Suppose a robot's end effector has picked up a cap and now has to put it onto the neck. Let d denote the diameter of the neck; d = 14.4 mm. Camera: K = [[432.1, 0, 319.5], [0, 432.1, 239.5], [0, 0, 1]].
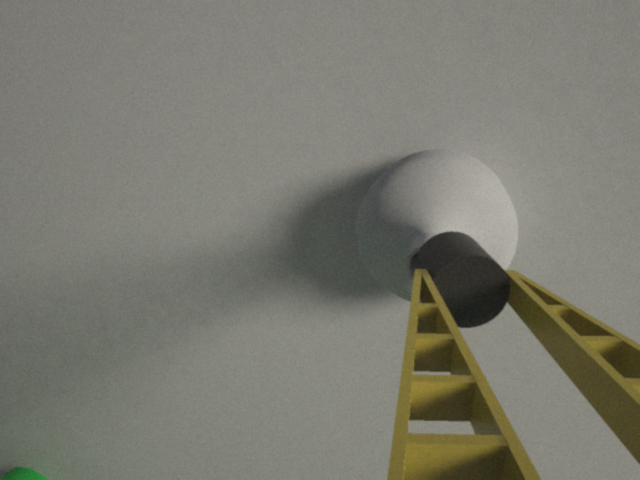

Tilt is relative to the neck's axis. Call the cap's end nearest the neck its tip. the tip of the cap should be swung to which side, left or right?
right

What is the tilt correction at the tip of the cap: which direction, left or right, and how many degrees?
Right, 14°

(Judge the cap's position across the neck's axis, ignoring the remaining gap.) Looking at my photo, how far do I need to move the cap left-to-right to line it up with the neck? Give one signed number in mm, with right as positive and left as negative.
-6.2 mm

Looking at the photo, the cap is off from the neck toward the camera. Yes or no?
Yes

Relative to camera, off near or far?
Near

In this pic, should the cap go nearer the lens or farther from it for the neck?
Farther
